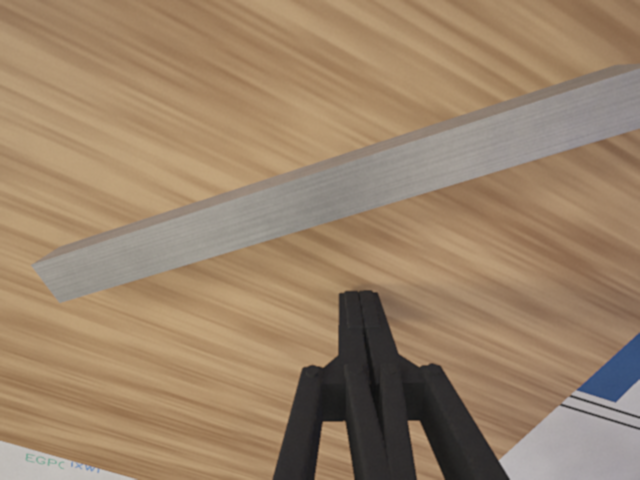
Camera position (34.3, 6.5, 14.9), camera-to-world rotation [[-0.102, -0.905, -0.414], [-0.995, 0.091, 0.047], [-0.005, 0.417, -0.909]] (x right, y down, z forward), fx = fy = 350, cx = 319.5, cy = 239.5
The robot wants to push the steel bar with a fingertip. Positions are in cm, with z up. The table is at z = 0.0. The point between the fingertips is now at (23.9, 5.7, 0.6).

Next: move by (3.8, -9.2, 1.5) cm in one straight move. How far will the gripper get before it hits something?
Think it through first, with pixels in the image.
Path of the gripper's tip: (357, 308) to (586, 233)
Height above the table: 0.6 cm to 2.0 cm
Nothing is in the way.
Answer: All the way
